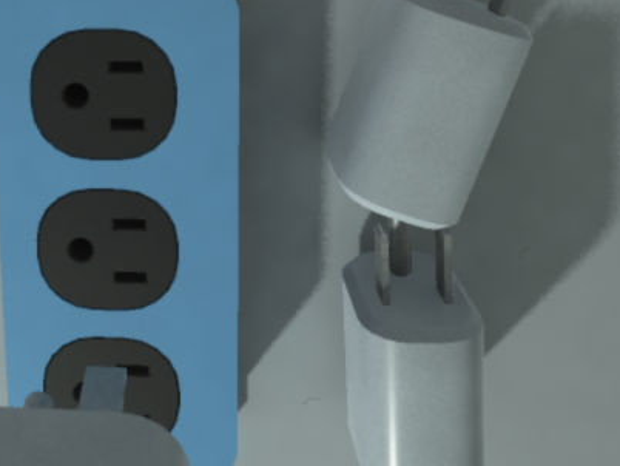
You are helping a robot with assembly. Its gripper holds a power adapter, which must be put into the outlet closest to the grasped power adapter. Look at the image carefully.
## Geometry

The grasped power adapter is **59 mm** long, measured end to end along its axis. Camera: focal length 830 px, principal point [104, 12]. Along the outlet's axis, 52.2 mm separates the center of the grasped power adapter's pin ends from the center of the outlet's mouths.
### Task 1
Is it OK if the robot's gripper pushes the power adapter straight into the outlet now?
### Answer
Yes. It's lined up and straight, so guide it straight in.
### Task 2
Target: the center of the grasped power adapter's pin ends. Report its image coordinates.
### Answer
[75, 404]
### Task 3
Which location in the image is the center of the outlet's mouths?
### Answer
[107, 250]
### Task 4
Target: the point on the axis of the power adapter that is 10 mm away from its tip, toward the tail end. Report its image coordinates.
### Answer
[66, 447]
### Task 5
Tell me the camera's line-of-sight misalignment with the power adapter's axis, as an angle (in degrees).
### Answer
37°
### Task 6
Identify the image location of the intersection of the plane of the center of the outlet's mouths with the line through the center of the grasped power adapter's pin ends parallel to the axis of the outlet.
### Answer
[107, 250]
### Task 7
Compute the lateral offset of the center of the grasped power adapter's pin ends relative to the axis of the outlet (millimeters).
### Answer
0.1 mm
